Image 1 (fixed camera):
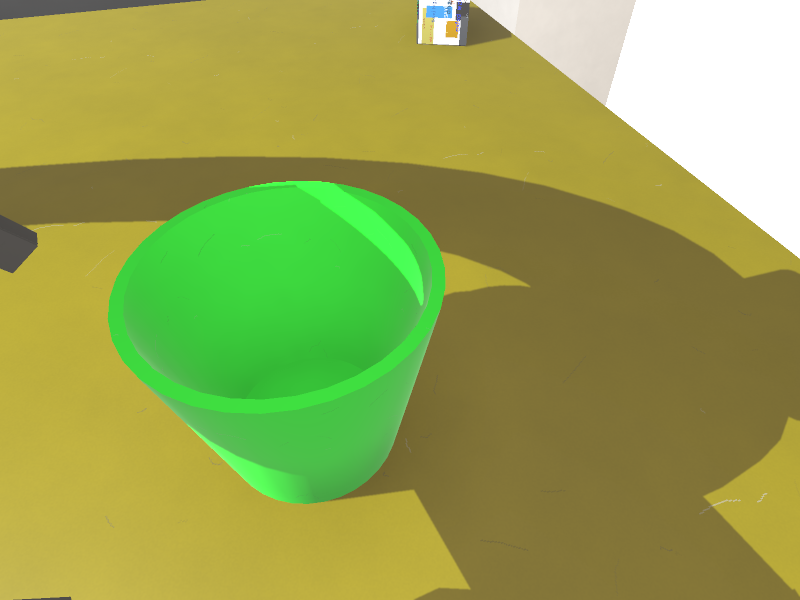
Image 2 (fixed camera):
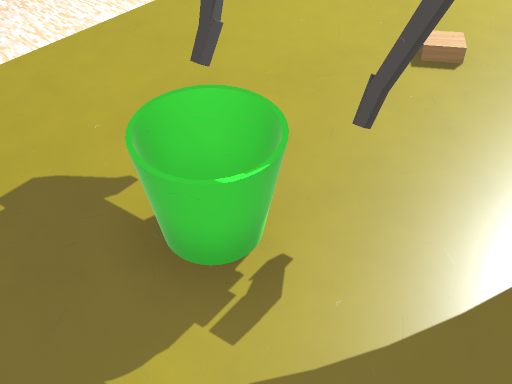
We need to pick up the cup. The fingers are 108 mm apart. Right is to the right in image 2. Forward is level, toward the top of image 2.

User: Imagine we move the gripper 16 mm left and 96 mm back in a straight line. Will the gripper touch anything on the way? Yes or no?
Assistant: Yes
